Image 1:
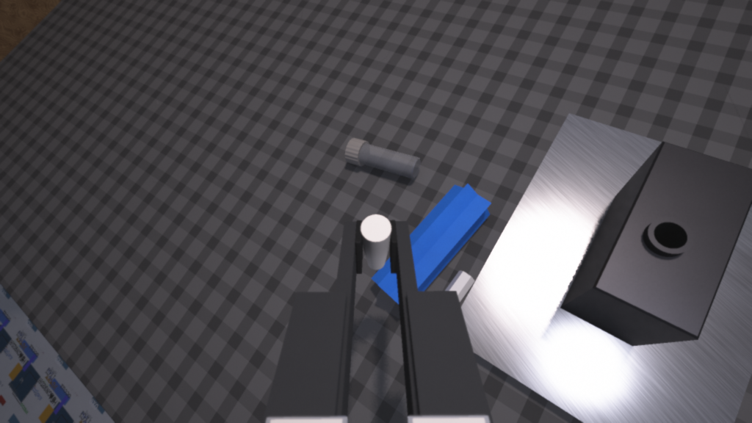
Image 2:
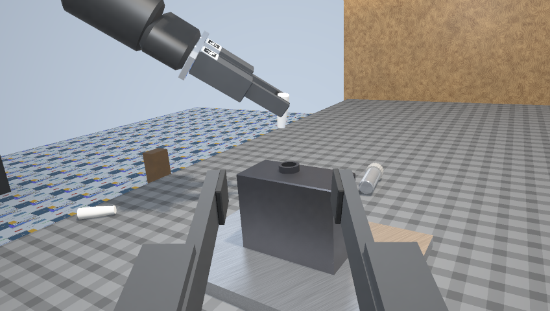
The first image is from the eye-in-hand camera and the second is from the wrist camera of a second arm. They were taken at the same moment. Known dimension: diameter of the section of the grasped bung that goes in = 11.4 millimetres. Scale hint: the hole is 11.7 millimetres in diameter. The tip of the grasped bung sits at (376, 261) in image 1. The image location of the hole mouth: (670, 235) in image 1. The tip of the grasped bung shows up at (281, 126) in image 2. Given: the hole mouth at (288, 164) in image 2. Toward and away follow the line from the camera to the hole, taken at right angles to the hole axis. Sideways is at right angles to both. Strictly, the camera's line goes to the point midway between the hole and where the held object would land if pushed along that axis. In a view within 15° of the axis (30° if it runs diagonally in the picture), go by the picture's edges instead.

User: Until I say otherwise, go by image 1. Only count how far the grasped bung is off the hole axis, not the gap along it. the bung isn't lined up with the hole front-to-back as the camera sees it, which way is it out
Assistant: forward, toward the camera
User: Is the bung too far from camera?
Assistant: No
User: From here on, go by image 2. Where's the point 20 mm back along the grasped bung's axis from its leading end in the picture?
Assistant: (282, 109)
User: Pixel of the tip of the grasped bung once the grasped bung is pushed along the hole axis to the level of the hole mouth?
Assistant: (281, 127)
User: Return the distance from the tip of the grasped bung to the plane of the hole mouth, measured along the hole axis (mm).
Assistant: 1.3 mm
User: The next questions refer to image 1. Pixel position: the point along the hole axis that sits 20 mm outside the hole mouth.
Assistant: (697, 217)
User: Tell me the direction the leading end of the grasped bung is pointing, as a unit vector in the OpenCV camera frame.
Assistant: [0.00, 0.49, 0.87]
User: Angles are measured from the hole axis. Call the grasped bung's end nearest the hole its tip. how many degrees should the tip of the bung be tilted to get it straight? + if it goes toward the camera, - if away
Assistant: -12°
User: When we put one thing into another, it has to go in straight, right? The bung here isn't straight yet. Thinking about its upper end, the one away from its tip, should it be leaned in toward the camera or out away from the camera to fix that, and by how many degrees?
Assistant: In toward the camera, 12 degrees.
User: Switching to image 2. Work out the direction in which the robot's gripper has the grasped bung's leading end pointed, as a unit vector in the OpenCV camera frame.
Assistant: [-0.06, 0.85, 0.52]
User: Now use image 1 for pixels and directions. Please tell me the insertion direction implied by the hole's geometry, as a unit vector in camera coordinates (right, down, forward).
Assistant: [0.24, 0.38, 0.89]
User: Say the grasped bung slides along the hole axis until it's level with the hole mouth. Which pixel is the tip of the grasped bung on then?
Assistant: (376, 262)
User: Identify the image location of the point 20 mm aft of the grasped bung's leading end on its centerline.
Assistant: (376, 244)
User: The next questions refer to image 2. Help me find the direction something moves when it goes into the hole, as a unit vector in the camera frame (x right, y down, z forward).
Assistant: [0.06, 0.95, 0.31]
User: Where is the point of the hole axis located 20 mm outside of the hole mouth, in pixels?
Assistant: (287, 138)
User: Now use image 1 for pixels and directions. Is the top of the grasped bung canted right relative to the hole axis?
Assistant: Yes
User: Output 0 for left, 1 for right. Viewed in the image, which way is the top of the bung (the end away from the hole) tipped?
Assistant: 1
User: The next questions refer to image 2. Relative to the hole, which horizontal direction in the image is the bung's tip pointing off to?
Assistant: Left
